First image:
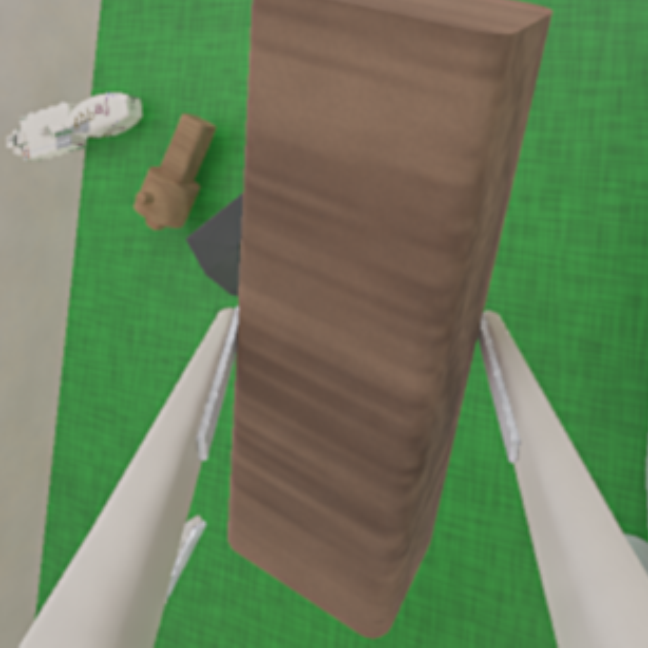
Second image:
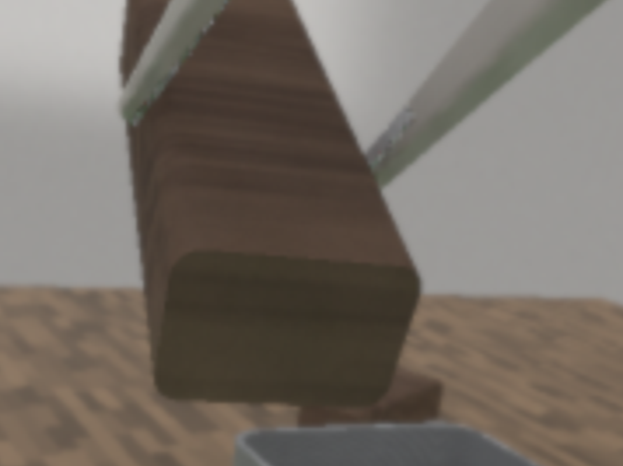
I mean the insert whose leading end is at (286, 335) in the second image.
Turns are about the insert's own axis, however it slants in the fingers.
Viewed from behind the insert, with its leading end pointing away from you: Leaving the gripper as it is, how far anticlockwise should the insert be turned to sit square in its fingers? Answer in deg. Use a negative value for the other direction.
28
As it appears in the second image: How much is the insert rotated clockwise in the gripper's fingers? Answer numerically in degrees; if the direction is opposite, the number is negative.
-28
